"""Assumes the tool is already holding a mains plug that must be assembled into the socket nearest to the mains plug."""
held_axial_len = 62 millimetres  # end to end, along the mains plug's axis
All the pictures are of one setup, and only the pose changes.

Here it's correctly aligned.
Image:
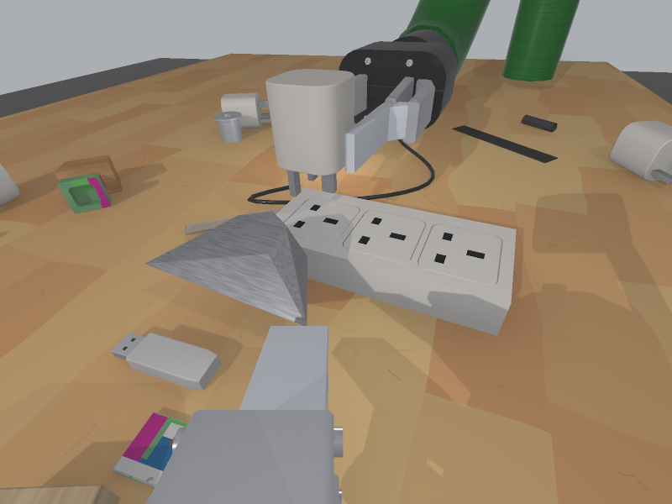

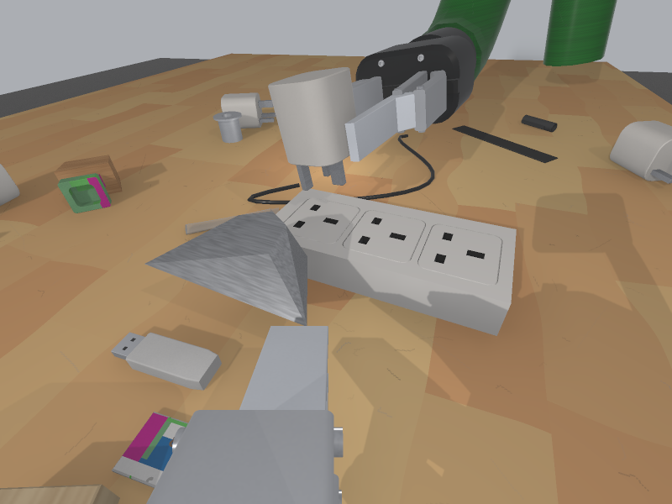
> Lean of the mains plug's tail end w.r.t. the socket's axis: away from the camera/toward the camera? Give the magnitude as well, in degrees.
5° away
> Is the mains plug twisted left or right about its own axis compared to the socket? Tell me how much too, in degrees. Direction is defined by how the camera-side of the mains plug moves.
11° left

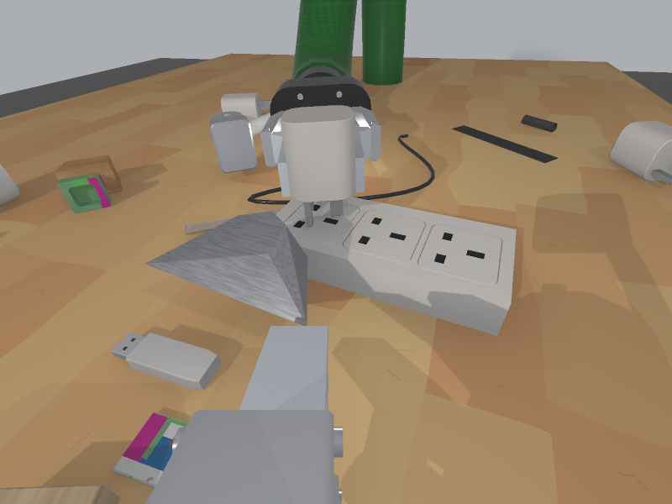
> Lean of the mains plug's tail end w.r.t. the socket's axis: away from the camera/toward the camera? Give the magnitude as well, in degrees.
4° away
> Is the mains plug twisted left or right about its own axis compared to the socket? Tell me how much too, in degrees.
27° right
